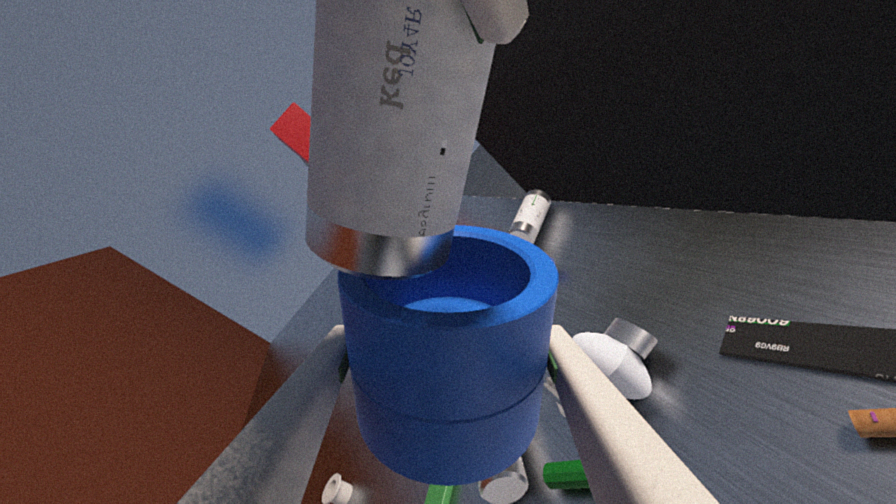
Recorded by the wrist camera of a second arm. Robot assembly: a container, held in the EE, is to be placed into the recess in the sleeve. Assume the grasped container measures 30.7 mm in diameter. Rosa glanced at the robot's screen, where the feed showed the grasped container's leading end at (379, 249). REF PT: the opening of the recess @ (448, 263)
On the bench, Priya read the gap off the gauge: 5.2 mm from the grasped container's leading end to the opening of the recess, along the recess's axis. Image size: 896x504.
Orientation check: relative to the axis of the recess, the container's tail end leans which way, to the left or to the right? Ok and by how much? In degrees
right, 11°
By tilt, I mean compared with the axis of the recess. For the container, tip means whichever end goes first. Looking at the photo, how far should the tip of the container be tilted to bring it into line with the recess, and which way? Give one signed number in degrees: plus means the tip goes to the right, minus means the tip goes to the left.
11°
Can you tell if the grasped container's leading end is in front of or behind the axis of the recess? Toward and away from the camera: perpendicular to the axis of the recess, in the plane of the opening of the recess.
in front
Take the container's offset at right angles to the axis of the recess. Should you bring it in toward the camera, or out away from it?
Out away from it
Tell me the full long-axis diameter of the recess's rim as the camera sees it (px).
166 px
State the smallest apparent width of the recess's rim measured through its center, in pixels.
76 px
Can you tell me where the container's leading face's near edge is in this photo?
(374, 279)
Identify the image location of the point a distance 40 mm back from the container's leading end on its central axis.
(406, 47)
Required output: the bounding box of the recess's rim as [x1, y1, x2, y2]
[365, 232, 530, 308]
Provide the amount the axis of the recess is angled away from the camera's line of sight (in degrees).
63°
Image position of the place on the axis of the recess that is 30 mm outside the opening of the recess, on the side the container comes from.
(447, 130)
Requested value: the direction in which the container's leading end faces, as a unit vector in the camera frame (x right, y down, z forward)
[-0.20, 0.90, 0.40]
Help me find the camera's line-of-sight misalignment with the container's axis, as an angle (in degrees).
65°
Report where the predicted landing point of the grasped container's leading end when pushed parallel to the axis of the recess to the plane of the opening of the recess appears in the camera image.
(381, 270)
